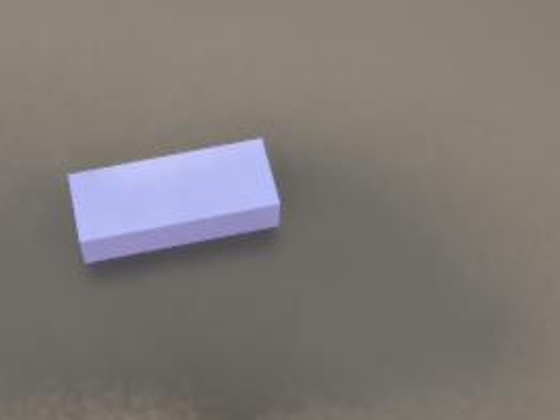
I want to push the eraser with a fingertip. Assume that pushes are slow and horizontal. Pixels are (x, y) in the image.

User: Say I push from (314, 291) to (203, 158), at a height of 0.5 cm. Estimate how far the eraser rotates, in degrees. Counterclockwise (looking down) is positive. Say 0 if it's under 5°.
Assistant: 55
